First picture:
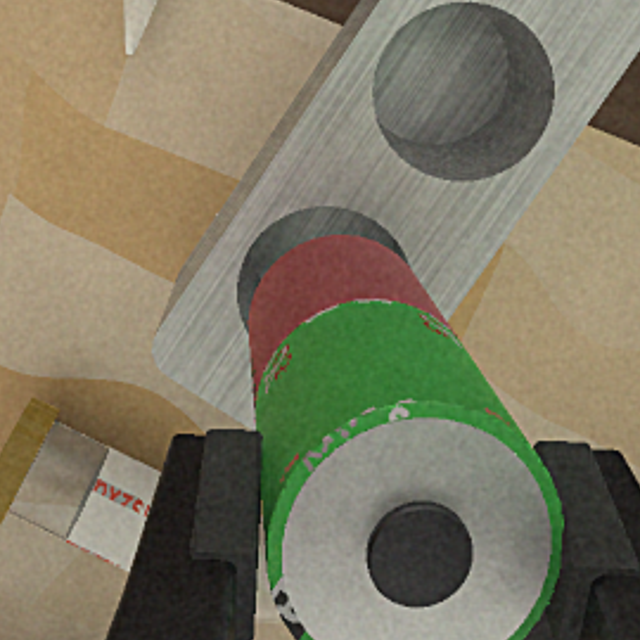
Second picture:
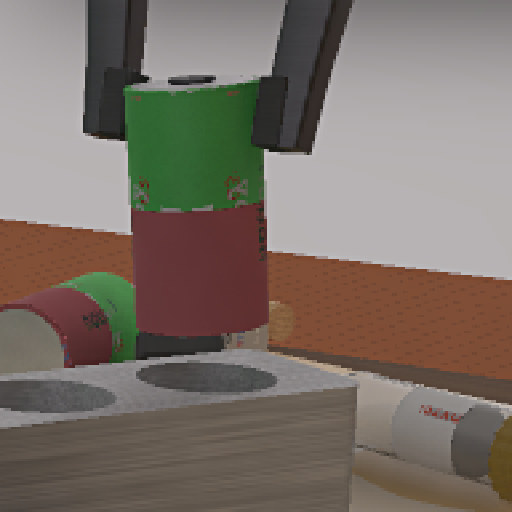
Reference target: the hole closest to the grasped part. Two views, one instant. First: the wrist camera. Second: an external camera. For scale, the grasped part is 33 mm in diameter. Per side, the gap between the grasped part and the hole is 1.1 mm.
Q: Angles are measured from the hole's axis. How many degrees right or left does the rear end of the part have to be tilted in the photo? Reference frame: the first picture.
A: 5° left.
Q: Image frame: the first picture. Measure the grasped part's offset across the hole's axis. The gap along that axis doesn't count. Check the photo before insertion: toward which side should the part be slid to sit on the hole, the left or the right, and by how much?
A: The left, 1.8 mm
